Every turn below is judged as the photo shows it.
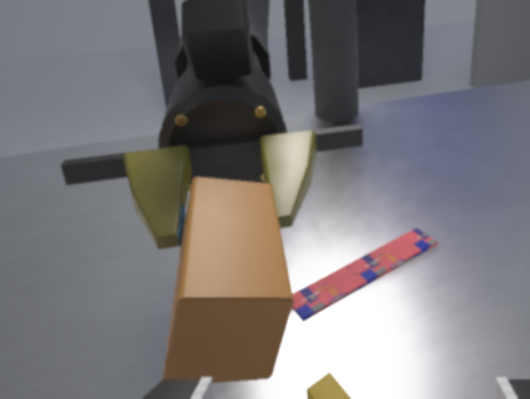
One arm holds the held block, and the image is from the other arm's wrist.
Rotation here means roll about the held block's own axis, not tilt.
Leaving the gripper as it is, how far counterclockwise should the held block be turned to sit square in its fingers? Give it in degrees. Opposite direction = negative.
+16.0
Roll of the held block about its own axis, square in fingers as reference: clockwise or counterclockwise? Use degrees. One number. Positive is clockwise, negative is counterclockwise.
+16.0
